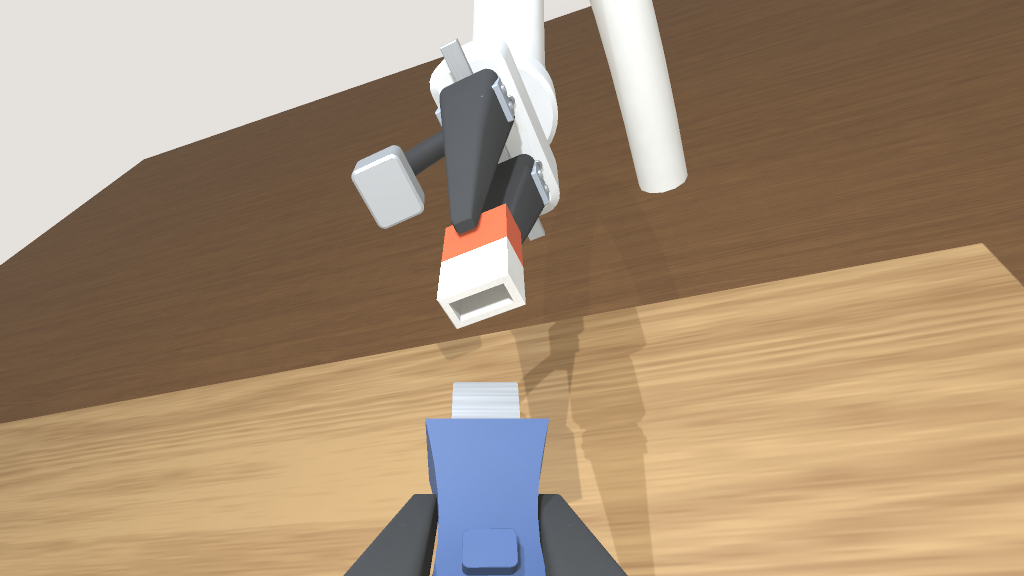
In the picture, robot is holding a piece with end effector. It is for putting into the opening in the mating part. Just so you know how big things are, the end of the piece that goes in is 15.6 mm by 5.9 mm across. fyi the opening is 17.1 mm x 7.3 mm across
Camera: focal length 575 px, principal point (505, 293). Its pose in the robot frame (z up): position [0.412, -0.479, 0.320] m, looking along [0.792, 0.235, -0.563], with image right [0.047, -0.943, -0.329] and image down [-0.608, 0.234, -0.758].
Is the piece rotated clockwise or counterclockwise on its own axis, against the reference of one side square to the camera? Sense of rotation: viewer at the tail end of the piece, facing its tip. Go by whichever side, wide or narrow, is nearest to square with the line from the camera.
clockwise
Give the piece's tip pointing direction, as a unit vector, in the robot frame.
[1.00, 0.07, 0.06]
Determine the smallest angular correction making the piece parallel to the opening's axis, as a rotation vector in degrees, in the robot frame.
[0, 2, -1]
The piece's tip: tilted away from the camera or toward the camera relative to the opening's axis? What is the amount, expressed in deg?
toward, 2°
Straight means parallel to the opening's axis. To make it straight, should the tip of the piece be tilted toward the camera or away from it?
The tip should be tilted 2° away from the camera.
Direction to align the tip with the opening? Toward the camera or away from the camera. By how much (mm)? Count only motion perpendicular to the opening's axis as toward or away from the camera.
toward, 3.4 mm
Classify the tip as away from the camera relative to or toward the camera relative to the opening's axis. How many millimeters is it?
away, 3.4 mm
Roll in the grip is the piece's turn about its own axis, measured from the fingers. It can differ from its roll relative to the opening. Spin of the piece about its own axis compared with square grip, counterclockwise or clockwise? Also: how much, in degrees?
clockwise, 1°
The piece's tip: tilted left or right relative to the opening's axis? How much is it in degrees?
left, 1°
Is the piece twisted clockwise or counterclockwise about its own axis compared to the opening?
clockwise
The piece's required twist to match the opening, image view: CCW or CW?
CCW
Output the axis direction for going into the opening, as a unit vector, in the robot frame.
[1.00, 0.06, 0.03]
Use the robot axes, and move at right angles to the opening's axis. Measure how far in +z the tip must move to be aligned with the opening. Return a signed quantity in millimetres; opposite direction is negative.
3.7
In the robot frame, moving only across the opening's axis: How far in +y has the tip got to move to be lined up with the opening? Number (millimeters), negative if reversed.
0.2
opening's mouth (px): (481, 302)
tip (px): (485, 389)
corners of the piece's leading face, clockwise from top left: (454, 381), (515, 382), (514, 397), (454, 396)
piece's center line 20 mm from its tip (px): (486, 459)
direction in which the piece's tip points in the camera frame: [-0.04, -0.64, 0.77]
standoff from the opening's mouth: 29.6 mm
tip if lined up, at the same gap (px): (479, 379)
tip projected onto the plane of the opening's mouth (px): (486, 312)
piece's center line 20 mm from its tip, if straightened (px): (484, 457)
